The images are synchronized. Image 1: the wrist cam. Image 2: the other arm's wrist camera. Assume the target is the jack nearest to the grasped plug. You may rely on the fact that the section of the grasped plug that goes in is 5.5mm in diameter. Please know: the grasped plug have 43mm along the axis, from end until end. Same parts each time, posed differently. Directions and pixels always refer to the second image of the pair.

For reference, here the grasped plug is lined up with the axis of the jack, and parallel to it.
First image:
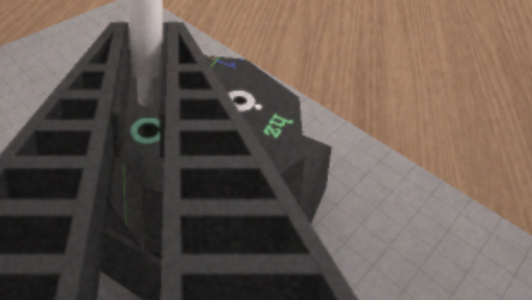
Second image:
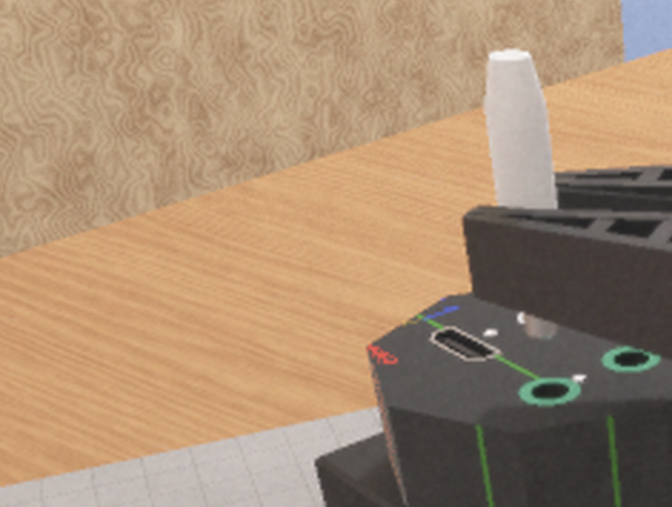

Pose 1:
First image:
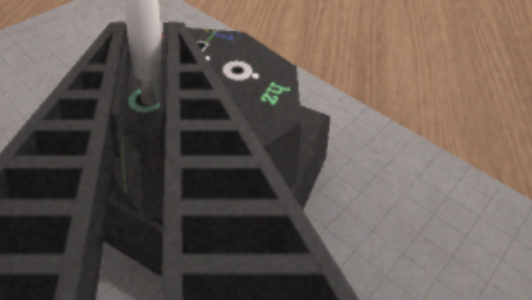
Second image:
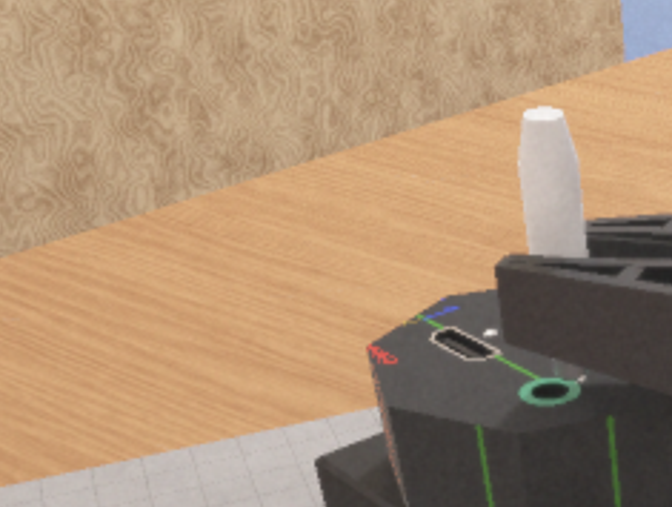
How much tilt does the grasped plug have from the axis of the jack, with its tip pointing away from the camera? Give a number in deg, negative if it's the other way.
+2.9
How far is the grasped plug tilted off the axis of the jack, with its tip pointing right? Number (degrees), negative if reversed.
-0.1
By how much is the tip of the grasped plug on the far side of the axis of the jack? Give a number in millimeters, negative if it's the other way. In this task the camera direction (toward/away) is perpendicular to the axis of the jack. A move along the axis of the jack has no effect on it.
+0.5
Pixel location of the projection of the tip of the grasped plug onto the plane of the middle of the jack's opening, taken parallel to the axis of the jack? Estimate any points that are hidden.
(572, 388)

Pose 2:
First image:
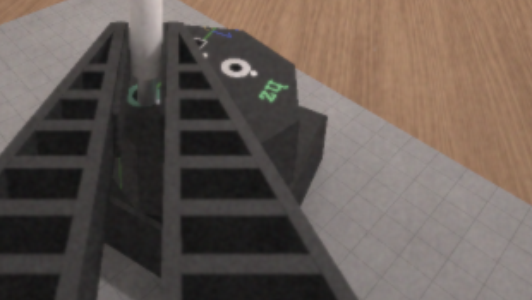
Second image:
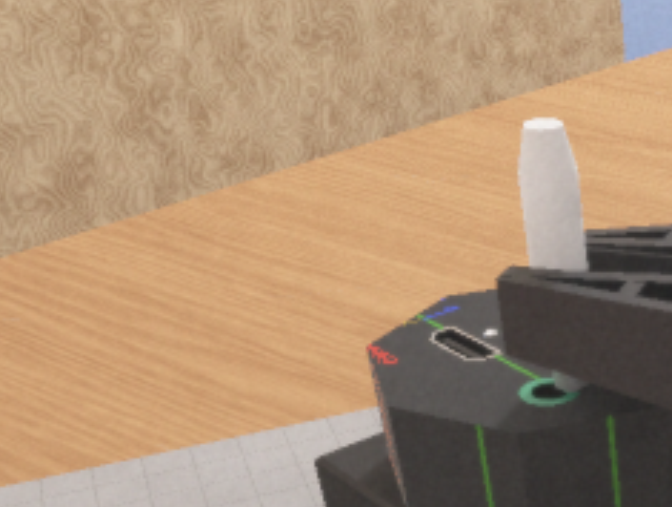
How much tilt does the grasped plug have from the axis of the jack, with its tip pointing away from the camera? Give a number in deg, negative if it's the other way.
0.0
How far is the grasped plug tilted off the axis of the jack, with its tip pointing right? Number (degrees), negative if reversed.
0.0
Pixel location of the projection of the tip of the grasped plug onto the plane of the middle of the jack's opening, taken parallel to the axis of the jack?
(572, 389)
